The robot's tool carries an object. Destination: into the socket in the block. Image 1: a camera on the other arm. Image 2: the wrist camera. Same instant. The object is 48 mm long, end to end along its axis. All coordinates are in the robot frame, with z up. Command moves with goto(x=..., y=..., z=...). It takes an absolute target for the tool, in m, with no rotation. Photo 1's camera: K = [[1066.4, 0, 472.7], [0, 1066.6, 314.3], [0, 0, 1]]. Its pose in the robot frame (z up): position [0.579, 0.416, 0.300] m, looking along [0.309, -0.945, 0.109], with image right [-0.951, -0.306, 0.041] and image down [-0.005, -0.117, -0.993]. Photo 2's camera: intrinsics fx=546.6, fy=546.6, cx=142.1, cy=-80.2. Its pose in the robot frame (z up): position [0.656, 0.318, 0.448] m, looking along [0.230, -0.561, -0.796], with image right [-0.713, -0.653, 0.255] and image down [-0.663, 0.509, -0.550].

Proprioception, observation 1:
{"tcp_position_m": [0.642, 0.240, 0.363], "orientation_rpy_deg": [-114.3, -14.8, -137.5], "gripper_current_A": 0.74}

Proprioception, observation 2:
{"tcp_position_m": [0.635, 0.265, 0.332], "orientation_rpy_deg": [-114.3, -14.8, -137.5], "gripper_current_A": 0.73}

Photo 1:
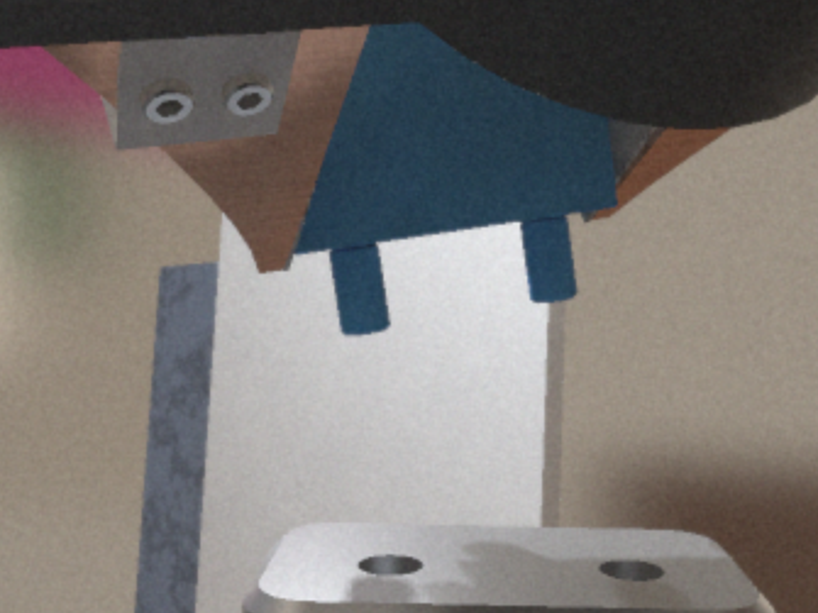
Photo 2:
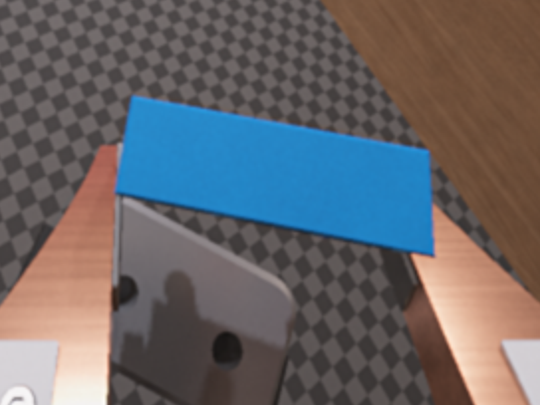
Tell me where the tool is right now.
[0.635, 0.265, 0.332]
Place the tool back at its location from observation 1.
goto(x=0.642, y=0.240, z=0.363)
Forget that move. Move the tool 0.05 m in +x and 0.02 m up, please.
goto(x=0.685, y=0.265, z=0.352)
